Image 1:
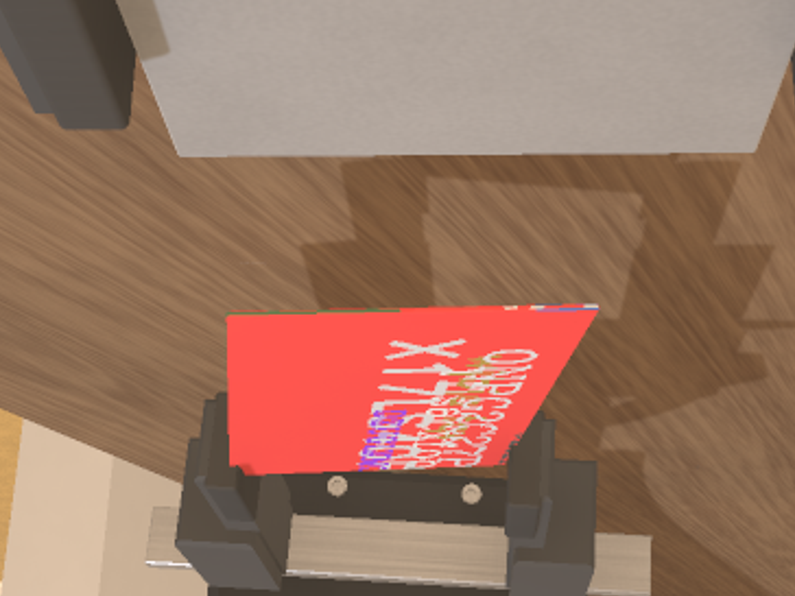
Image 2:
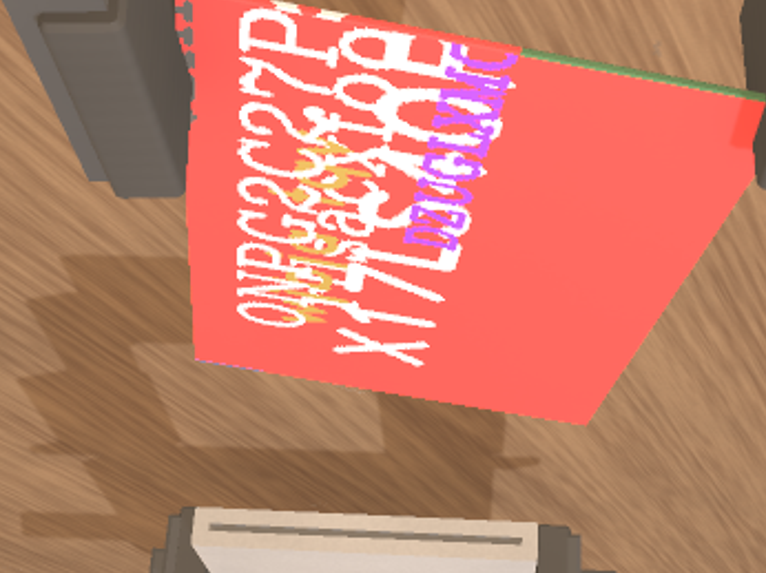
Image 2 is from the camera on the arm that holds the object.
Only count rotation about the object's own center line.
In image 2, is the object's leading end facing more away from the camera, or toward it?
Away
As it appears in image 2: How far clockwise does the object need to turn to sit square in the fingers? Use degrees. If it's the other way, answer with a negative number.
-8.0
